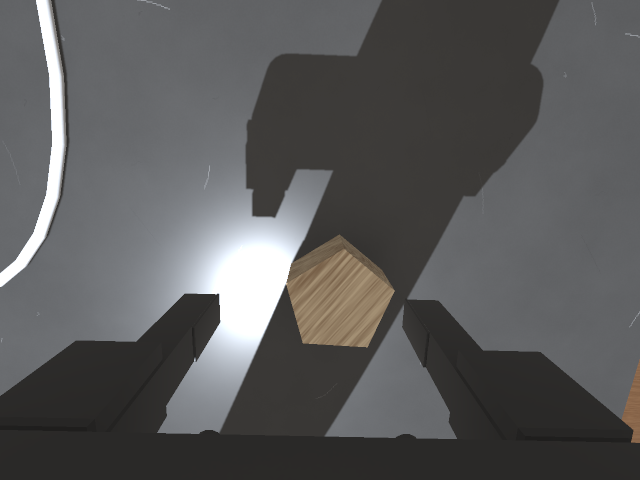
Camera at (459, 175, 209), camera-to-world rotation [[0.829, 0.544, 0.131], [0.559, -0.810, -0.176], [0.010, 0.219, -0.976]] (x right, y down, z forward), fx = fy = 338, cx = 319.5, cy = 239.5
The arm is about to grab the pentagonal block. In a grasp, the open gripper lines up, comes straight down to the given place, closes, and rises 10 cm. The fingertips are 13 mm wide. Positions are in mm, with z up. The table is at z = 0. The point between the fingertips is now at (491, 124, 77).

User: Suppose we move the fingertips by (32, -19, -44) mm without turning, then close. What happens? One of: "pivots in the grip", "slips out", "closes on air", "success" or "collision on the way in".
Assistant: success

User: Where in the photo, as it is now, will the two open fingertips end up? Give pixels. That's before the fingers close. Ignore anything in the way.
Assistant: (272, 331) and (407, 334)
